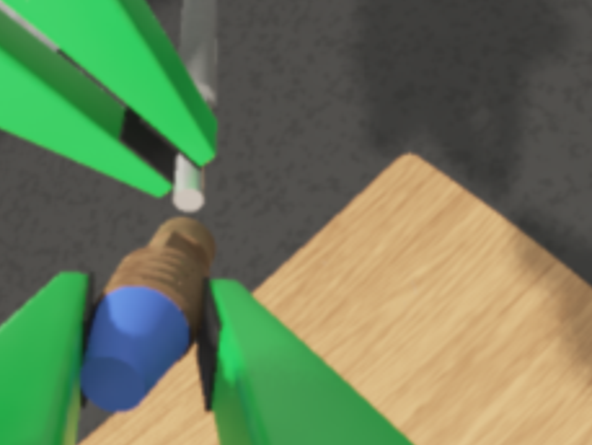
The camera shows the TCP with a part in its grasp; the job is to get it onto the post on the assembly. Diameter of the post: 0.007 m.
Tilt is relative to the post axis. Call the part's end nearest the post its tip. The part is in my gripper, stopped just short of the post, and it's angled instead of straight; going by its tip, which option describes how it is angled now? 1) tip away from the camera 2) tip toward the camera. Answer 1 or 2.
1

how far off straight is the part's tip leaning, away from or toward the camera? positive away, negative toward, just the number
+18°

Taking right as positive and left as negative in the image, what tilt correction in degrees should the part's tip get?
-10°

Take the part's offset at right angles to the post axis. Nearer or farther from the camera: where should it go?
farther
